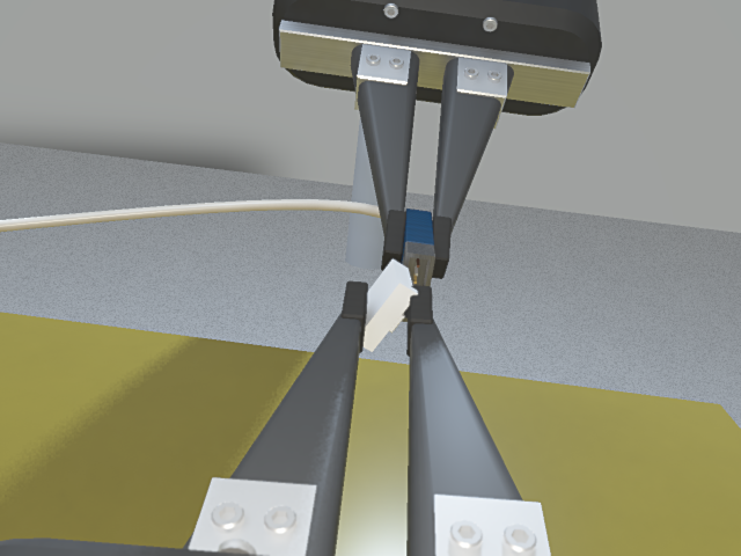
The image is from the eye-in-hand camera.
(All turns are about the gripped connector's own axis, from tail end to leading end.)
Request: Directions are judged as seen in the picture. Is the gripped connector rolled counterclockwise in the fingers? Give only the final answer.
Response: No
